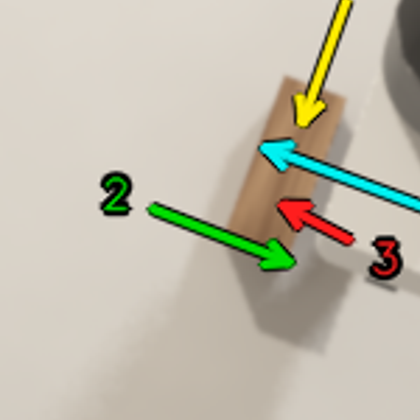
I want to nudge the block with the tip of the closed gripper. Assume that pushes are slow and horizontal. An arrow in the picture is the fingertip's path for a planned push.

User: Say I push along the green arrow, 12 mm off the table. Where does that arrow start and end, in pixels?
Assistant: From (153, 209) to (288, 262)

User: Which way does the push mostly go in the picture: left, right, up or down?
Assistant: right

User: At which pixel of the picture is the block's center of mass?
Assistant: (284, 171)

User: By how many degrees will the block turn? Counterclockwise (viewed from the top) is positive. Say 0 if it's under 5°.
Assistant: 42
